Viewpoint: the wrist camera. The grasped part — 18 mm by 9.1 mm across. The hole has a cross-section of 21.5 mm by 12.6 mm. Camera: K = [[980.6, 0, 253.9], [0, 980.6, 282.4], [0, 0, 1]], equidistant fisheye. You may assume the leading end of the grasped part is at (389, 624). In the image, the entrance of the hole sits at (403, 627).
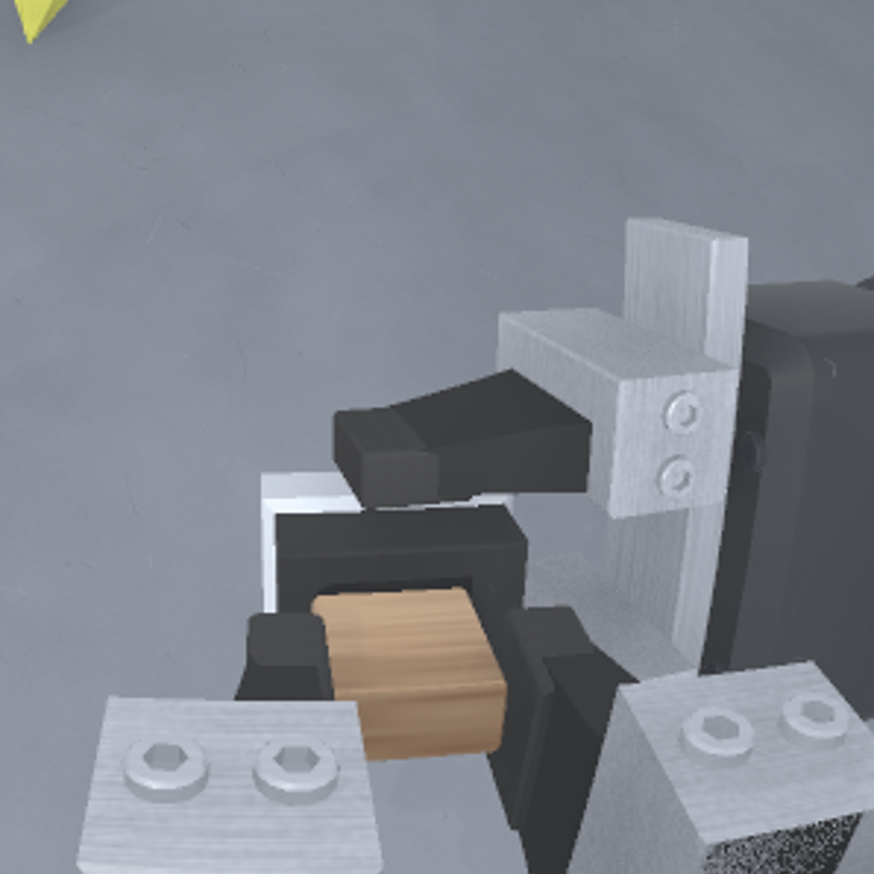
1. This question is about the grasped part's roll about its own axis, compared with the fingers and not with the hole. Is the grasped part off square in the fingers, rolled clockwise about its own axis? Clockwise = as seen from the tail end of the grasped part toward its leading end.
No
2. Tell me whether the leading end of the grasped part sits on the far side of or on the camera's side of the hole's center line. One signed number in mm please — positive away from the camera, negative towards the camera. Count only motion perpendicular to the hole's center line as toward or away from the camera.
-1
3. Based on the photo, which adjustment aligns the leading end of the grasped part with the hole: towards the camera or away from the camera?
Away
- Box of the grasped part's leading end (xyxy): [312, 586, 467, 660]
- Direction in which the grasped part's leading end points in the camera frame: [-0.01, -0.17, 0.99]
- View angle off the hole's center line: 31°
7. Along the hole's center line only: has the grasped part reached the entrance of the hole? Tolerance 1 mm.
Yes
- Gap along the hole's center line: 0 mm
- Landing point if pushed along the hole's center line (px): (389, 624)
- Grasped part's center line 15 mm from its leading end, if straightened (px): (408, 694)
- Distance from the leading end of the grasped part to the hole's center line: 2 mm
